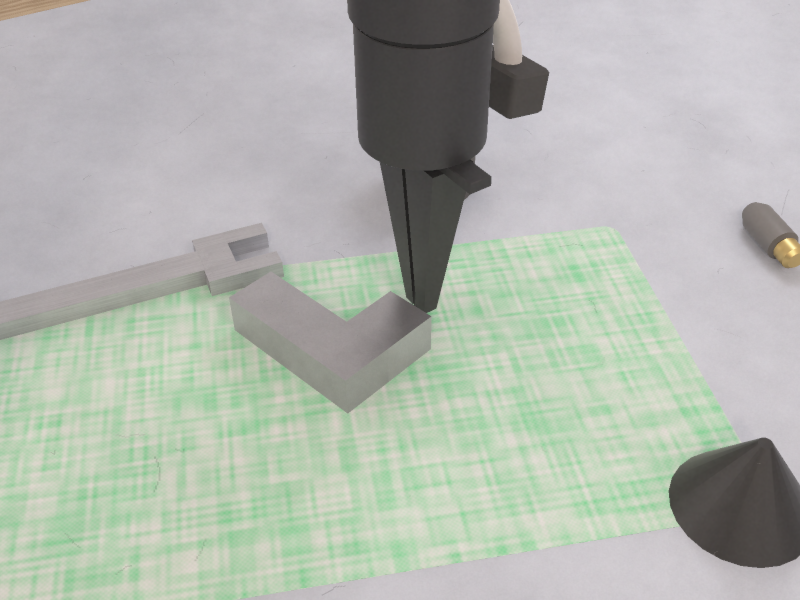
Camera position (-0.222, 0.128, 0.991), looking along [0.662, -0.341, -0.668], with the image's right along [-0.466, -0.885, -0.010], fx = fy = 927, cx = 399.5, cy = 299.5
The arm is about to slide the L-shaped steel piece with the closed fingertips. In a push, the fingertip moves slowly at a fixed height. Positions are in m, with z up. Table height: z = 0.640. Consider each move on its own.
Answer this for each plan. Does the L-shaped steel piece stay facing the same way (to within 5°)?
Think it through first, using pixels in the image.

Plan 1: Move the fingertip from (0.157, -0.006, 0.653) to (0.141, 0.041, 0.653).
Center of mass: (329, 338)
Path: (304, 276) to (234, 320)
Looking along the push, its line passes 0.046 m right of the center of mass.
Pushing on the right turns it counterclockwise.
Answer: No

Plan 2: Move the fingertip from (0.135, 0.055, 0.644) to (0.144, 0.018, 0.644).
Center of mass: (329, 338)
Path: (215, 348) to (275, 315)
Looking along the push, its line passes 0.041 m left of the center of mass.
Pushing on the left turns it clockwise.
Answer: No

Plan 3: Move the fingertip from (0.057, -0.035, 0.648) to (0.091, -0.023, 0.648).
Center of mass: (329, 338)
Path: (434, 378) to (383, 344)
Looking along the push, its line passes 0.018 m right of the center of mass.
Pushing on the right turns it counterclockwise.
Answer: No

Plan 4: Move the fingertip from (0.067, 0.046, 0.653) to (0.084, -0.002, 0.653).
Center of mass: (329, 338)
Path: (277, 416) to (353, 360)
Looking along the push, its line passes 0.021 m right of the center of mass.
Pushing on the right turns it counterclockwise.
Answer: No

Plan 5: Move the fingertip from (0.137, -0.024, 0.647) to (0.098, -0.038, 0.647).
Center of mass: (329, 338)
Path: (348, 294) to (401, 328)
Looking along the push, its line passes 0.035 m left of the center of mass.
Pushing on the left turns it clockwise.
Answer: No

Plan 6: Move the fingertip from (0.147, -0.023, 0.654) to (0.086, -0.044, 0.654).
Center of mass: (329, 338)
Path: (337, 275) to (422, 329)
Looking along the push, its line passes 0.036 m left of the center of mass.
Pushing on the left turns it clockwise.
Answer: No

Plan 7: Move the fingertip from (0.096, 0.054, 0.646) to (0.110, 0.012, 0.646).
Center of mass: (329, 338)
Path: (242, 393) to (308, 347)
Looking along the push, its line passes 0.008 m left of the center of mass.
Pushing on the left turns it clockwise.
Answer: No

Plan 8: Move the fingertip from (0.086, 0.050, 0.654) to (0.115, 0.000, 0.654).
Center of mass: (329, 338)
Path: (255, 391) to (324, 323)
Looking along the push, its line passes 0.008 m left of the center of mass.
Pushing on the left turns it clockwise.
Answer: No
